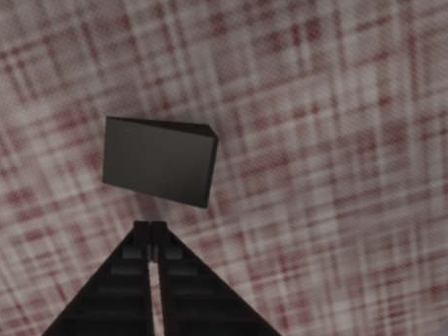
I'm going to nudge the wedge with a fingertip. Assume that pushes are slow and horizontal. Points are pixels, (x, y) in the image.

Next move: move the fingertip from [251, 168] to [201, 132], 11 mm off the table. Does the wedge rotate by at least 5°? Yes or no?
Yes
